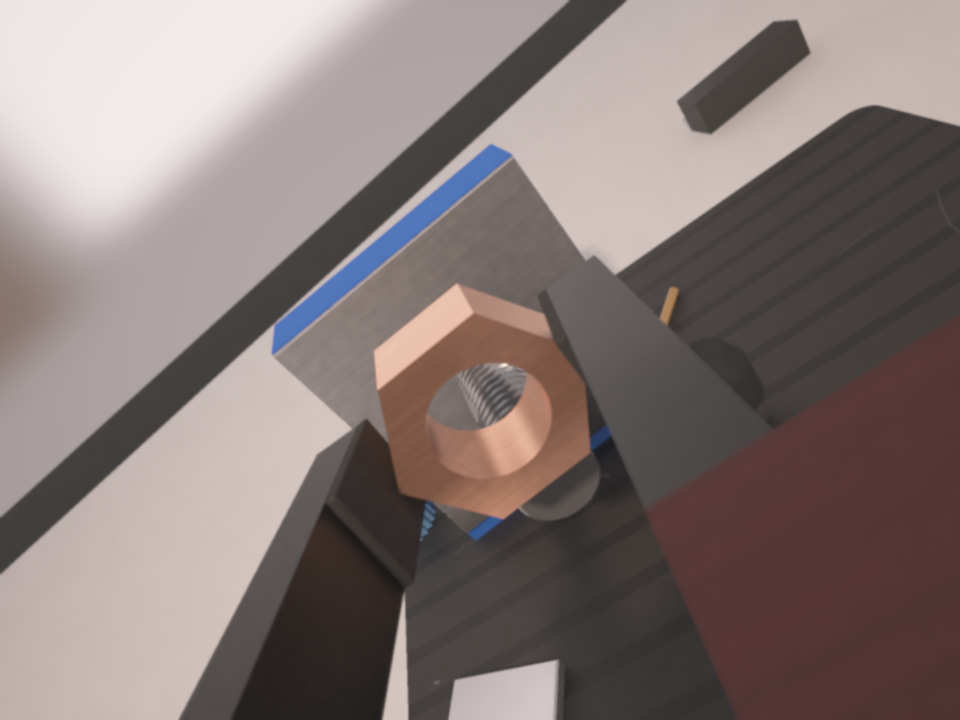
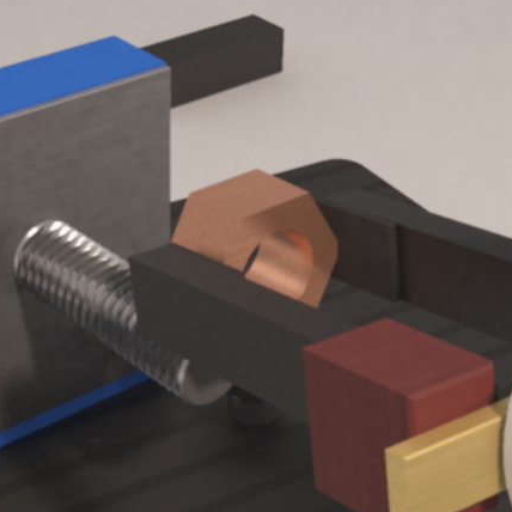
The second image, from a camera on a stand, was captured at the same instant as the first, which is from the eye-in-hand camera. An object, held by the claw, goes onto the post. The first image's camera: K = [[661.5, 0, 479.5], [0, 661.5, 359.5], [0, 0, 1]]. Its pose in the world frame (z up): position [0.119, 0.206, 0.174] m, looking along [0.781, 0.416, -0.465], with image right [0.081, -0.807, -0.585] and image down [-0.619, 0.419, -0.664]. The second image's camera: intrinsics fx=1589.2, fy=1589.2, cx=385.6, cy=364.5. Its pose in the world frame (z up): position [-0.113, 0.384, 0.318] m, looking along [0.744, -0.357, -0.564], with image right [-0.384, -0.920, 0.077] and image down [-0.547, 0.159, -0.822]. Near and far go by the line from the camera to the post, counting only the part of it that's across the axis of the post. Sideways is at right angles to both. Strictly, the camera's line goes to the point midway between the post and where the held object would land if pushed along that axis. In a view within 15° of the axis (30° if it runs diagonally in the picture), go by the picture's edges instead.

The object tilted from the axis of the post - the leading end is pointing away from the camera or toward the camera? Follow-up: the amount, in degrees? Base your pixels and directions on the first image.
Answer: 5° away

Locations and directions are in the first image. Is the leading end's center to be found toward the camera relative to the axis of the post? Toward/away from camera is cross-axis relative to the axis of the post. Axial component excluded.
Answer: Yes

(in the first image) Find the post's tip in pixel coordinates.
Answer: [558, 484]

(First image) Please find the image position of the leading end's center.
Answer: [471, 380]

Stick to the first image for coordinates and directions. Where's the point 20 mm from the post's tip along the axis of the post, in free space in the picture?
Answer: [588, 536]

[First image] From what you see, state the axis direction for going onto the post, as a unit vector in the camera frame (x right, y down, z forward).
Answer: [-0.24, -0.41, 0.88]

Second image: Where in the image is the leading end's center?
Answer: [225, 247]

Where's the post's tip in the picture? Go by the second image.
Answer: [213, 369]

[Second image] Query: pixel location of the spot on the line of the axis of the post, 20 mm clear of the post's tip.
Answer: [262, 402]

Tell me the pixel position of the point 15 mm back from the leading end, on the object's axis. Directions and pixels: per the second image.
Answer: [263, 266]

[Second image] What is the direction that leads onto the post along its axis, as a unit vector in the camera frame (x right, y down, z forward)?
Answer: [-0.71, -0.44, 0.55]

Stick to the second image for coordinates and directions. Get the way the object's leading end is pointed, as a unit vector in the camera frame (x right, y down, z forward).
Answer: [-0.70, -0.38, 0.60]

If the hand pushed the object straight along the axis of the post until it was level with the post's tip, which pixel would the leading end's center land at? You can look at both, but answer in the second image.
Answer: [221, 244]

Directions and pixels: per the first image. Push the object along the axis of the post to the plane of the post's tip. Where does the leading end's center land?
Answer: [469, 377]

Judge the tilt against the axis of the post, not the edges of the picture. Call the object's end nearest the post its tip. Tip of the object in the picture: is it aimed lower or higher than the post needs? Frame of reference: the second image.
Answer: lower

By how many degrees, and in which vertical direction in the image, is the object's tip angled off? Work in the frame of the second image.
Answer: 3° down

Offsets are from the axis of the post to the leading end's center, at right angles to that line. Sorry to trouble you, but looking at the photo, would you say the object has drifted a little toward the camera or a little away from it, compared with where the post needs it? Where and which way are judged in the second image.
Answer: toward

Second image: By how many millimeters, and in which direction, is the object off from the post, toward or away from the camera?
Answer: 26.2 mm toward the camera
